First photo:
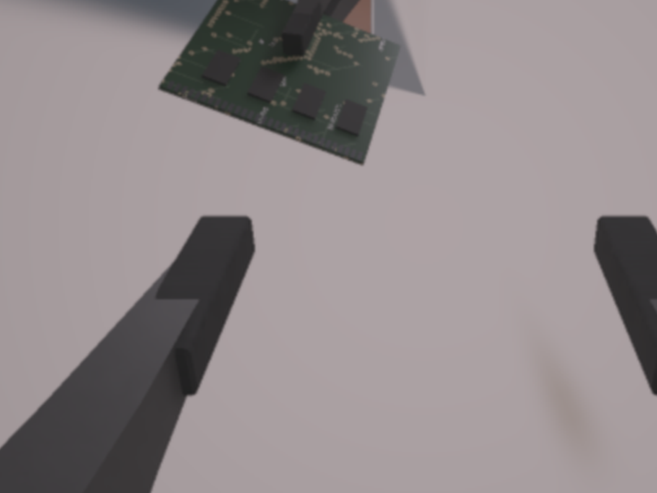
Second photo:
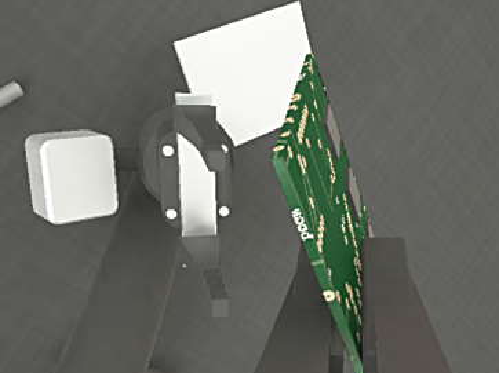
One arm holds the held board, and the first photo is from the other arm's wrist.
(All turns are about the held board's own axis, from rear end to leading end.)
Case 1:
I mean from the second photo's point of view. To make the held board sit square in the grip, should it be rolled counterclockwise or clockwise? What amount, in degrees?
17.4° clockwise
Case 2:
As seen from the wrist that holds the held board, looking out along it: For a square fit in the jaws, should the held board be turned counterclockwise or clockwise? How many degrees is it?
17.4° clockwise
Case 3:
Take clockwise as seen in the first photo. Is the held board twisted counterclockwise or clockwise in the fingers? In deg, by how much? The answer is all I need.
17.4° clockwise
